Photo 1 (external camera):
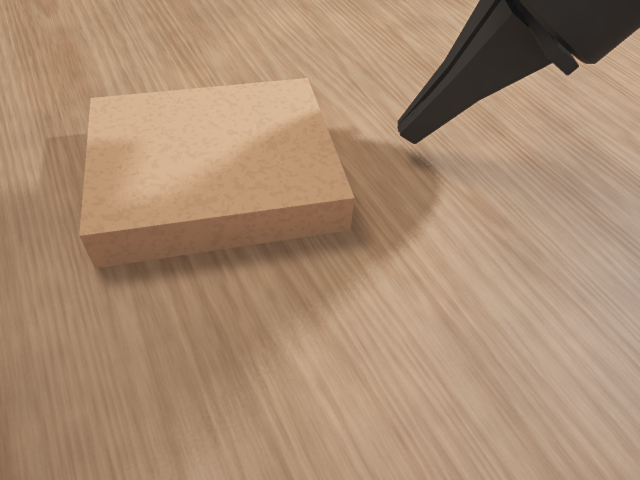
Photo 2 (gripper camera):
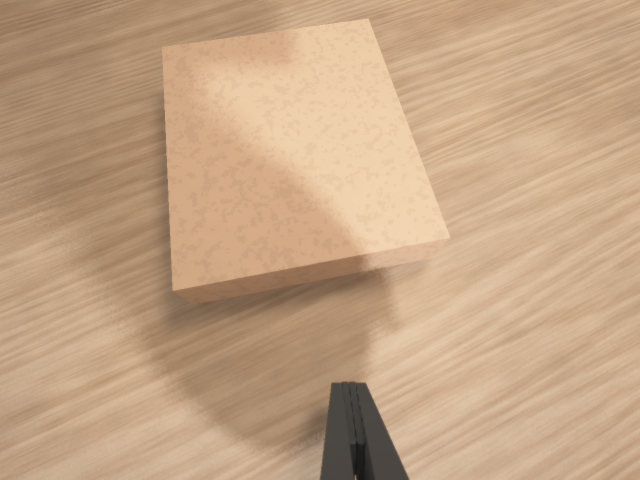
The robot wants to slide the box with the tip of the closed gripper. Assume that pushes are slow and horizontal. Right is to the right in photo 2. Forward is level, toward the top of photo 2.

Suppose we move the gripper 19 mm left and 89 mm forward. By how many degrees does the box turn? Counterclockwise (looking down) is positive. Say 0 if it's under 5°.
0
